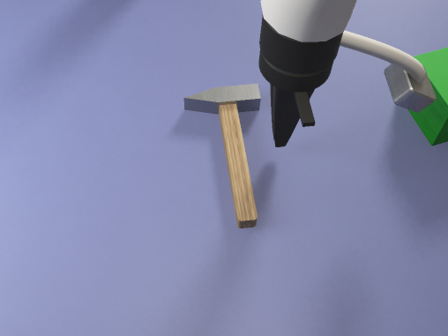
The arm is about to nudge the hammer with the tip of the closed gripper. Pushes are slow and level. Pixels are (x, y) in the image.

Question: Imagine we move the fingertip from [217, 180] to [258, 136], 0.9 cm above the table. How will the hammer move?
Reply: It slides, and turns counterclockwise by about 40° (seen from above).
